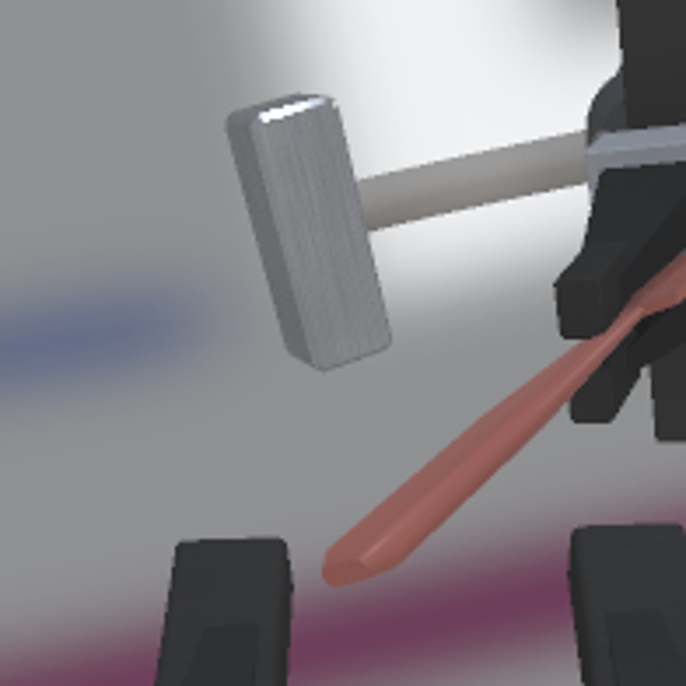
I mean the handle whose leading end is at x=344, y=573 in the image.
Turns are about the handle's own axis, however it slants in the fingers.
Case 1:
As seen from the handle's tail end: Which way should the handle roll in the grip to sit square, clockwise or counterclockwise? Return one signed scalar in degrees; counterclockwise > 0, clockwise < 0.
18.8
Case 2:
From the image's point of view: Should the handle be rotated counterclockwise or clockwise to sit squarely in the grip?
Clockwise
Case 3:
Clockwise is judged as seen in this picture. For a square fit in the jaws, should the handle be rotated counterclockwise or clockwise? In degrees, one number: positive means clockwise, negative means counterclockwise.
18.8
